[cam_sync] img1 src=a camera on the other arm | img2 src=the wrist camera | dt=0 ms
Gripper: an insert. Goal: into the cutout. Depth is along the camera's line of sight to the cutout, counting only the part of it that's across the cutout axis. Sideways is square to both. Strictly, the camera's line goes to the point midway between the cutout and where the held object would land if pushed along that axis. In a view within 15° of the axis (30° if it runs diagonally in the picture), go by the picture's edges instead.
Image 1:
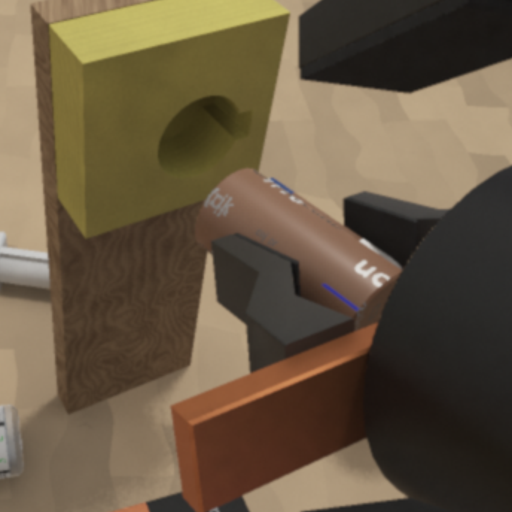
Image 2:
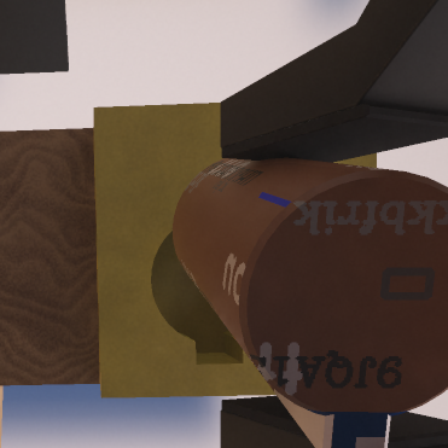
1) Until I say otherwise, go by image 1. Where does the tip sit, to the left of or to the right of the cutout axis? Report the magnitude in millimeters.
7 mm left

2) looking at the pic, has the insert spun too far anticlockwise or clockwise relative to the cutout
clockwise

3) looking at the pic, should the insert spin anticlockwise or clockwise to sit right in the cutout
anticlockwise

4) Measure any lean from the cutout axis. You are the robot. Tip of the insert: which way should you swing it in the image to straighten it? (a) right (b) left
a

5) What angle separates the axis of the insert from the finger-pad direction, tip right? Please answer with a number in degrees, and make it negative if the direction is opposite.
-12.5
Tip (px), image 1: (227, 207)
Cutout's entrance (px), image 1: (199, 138)
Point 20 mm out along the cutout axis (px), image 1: (240, 181)
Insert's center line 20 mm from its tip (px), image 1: (288, 252)
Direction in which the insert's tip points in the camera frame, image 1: [-0.63, -0.58, 0.52]
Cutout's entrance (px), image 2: (217, 279)
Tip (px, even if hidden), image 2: (245, 228)
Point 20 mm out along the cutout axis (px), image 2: (241, 279)
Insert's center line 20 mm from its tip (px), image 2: (284, 250)
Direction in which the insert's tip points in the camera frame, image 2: [0.03, -0.22, 0.98]
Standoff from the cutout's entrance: 27 mm
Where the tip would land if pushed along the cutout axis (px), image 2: (213, 238)
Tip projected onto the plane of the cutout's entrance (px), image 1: (173, 147)

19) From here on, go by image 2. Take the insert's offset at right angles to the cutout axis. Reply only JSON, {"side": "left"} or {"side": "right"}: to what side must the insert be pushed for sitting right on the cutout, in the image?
{"side": "right"}

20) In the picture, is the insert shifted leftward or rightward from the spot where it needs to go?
It's shifted leftward.
